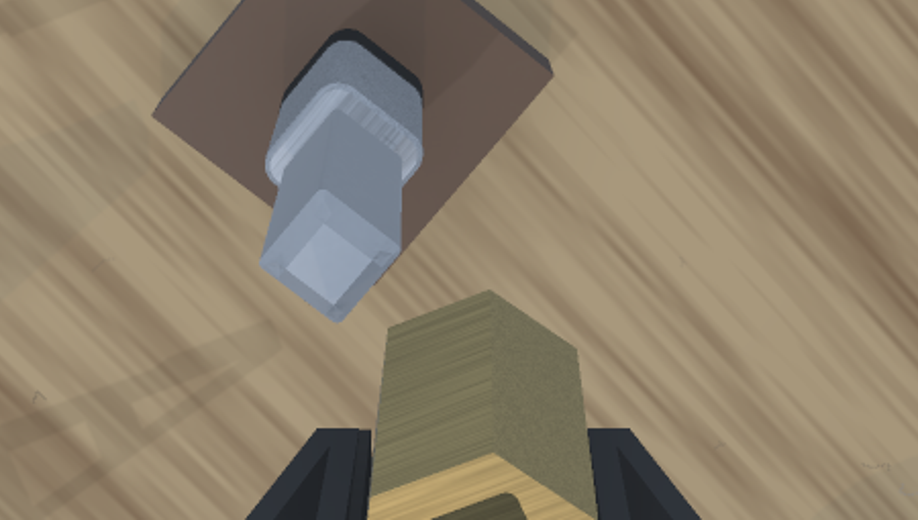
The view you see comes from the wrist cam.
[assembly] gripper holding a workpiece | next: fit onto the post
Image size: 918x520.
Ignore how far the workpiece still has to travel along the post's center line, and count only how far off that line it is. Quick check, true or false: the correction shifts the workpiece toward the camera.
True

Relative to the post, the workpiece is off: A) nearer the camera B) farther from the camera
B

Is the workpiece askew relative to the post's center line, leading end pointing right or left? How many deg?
right, 2 deg

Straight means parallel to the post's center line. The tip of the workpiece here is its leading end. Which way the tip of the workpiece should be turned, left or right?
It should be turned to the left.

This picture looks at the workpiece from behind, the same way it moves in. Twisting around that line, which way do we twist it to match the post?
Counterclockwise.

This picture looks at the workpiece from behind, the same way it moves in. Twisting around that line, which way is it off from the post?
Clockwise.

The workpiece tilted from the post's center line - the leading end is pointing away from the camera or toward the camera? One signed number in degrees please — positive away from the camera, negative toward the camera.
-6
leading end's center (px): [475, 384]
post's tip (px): [328, 264]
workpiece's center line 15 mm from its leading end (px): [476, 483]
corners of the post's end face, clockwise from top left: [321, 206], [389, 258], [335, 321], [267, 270]
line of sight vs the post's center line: 21 deg
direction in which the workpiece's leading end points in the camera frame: [0.00, -0.31, 0.95]
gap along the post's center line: 4.4 mm
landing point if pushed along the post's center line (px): [474, 364]
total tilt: 6 deg
